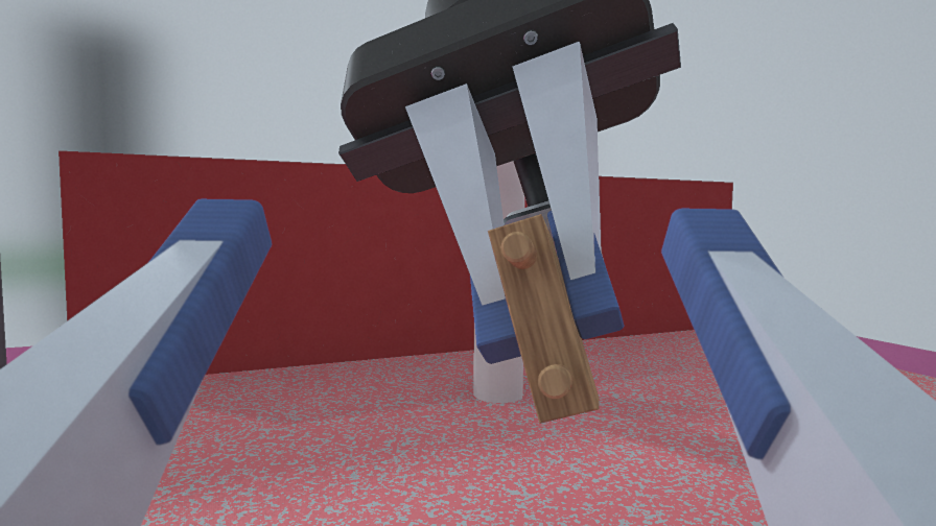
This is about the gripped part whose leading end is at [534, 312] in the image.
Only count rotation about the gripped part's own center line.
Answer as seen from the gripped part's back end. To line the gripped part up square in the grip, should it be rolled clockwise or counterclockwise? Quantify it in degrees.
Counterclockwise, 0.1°
